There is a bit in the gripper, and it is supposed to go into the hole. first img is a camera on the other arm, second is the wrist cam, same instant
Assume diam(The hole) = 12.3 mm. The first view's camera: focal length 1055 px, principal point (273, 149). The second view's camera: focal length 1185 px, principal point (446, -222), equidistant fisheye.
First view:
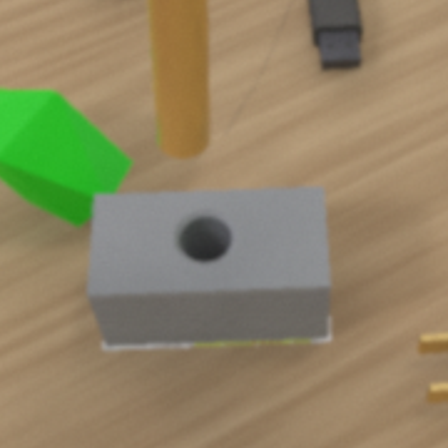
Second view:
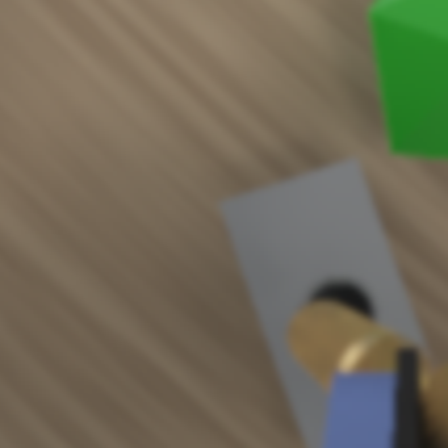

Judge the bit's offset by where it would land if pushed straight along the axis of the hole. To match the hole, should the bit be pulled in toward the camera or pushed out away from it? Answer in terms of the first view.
Pushed out
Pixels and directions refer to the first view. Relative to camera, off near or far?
Near
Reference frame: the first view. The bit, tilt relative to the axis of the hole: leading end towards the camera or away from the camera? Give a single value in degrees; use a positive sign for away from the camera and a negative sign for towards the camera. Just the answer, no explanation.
-7
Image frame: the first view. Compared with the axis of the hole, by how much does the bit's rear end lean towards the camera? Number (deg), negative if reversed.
-7
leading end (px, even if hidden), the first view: (183, 142)
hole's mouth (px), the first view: (205, 236)
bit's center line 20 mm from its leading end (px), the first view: (180, 68)
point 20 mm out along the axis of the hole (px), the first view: (198, 190)
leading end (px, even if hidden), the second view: (322, 335)
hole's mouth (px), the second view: (340, 315)
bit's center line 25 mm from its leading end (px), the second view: (350, 355)
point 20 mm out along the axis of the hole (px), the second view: (341, 324)
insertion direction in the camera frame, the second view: [-0.10, 0.37, 0.92]
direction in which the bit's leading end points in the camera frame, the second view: [-0.24, 0.35, 0.91]
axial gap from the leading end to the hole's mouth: 42 mm
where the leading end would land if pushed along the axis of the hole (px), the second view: (324, 314)
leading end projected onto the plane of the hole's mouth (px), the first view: (200, 246)
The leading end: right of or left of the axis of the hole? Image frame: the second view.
left
